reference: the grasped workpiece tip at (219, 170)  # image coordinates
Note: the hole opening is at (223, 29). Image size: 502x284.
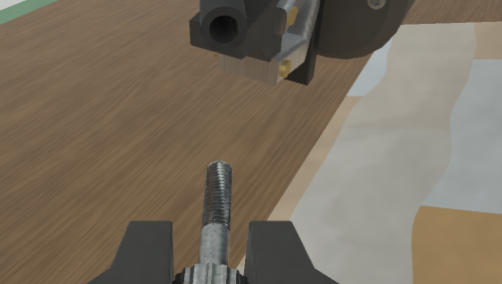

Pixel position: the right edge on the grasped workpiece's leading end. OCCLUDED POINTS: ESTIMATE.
(232, 169)

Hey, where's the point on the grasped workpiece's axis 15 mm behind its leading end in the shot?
(215, 229)

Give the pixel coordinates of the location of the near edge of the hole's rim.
(223, 15)

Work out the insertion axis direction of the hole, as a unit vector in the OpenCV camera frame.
[0.00, -0.68, 0.73]

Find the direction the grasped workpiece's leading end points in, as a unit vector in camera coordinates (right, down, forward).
[0.08, -0.68, 0.73]

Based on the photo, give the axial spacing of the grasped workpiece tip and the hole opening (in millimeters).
21.2

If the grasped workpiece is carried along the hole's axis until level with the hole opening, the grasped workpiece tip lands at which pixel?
(216, 105)

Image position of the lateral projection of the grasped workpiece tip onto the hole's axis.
(229, 89)

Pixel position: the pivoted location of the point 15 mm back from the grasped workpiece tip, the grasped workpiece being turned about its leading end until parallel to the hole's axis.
(222, 229)

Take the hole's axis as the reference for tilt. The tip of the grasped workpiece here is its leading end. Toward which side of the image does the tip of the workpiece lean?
Right

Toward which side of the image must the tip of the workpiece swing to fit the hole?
Left

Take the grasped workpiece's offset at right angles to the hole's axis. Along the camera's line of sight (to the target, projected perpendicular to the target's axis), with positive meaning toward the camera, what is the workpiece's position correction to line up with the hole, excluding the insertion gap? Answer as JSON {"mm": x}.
{"mm": 17.3}

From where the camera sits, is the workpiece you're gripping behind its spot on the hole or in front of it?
Behind
